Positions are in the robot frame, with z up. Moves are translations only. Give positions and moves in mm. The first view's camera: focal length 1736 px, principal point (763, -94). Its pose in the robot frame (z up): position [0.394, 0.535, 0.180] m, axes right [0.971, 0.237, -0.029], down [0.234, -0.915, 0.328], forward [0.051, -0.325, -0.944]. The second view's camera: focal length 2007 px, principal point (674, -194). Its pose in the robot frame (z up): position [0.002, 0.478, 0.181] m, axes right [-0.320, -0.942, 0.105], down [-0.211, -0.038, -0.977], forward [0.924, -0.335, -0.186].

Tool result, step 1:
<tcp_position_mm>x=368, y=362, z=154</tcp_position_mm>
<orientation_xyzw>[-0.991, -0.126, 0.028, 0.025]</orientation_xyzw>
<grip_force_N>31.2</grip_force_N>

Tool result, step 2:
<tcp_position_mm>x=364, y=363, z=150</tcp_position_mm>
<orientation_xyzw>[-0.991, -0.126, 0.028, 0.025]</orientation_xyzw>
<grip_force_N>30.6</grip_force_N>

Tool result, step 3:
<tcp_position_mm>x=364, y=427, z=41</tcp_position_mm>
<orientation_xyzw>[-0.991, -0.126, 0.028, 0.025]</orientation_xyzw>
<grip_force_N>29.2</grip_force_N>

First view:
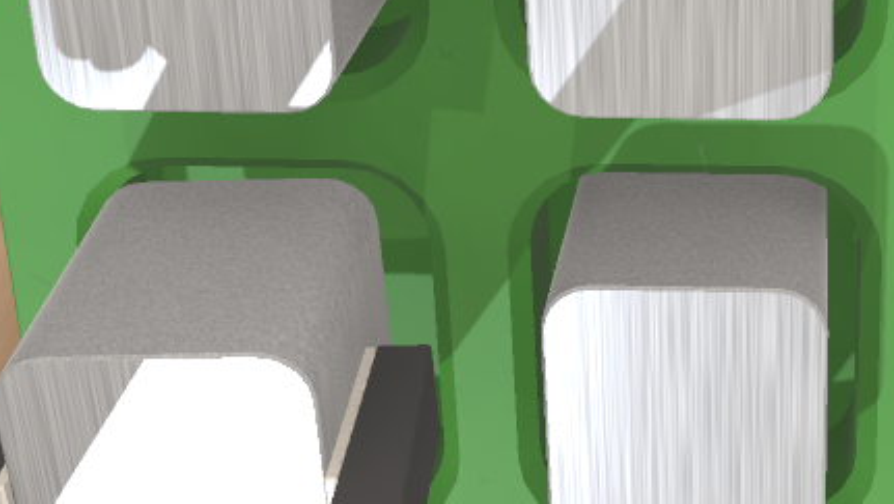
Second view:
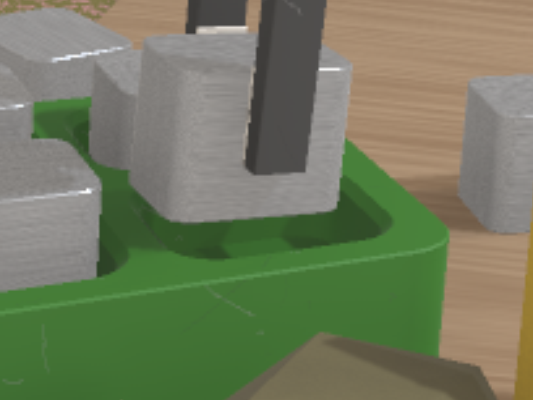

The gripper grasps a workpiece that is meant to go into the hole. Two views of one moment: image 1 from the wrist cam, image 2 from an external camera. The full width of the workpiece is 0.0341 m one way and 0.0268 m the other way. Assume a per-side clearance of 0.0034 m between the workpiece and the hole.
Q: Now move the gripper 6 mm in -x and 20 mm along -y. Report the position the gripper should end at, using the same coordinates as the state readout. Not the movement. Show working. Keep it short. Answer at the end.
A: Now at x=364, y=427, z=41
Move by x=-6, y=-20, z=0
x: 364 - 6 = 358
y: 427 - 20 = 407
z: 41 + 0 = 41
Answer: x=358, y=407, z=41

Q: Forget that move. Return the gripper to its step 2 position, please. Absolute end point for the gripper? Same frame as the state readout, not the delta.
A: x=364, y=363, z=150
